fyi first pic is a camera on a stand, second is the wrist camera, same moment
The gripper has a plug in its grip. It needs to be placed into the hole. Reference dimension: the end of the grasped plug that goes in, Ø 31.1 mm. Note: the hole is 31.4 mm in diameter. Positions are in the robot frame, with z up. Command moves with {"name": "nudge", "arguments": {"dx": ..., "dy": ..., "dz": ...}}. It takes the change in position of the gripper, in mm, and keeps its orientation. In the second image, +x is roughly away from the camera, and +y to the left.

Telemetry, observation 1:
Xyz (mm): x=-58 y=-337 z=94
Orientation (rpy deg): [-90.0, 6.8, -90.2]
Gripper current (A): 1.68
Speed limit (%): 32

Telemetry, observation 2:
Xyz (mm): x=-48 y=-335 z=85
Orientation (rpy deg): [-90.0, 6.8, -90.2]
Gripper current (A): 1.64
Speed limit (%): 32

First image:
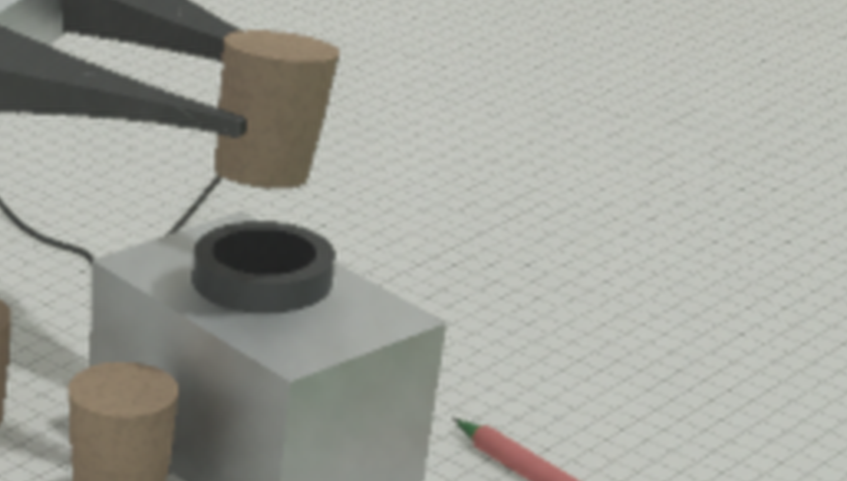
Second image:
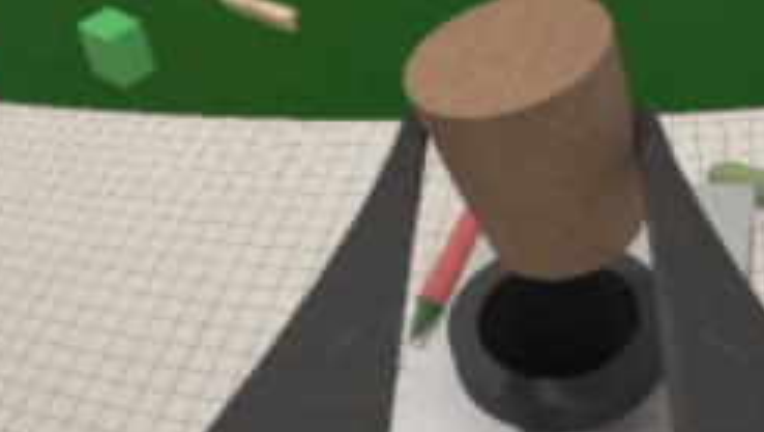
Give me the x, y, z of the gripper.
x=-48 y=-335 z=85

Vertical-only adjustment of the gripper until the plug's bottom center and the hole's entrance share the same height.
{"name": "nudge", "arguments": {"dx": 0, "dy": 0, "dz": -26}}
